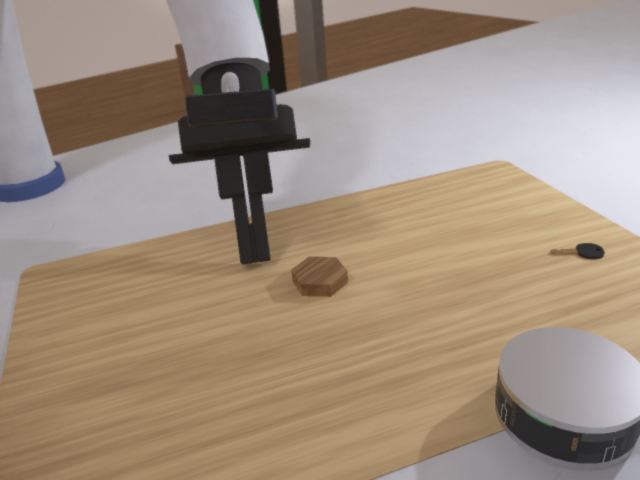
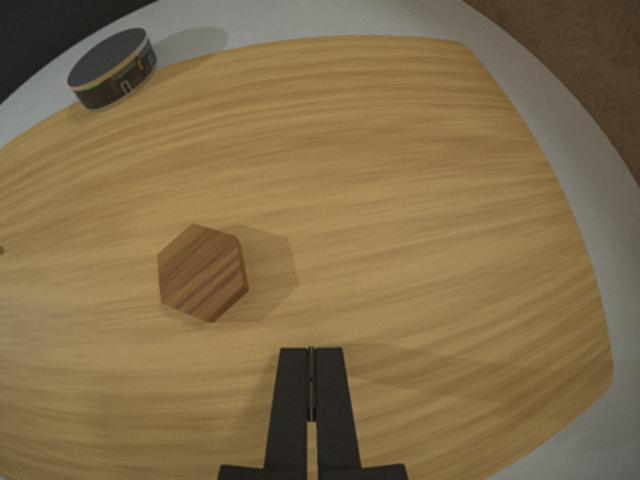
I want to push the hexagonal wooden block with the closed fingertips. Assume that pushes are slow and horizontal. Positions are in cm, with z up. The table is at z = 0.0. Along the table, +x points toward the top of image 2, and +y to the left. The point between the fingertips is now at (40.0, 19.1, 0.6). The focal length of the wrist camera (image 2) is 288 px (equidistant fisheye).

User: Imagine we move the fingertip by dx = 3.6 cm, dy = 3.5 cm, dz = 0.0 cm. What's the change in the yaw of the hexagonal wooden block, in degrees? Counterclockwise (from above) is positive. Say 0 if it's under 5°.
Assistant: 12

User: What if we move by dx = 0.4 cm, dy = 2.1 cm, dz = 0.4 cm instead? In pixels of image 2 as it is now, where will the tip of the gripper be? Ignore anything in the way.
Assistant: (263, 345)

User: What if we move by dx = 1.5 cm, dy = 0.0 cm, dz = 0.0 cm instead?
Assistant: (311, 322)
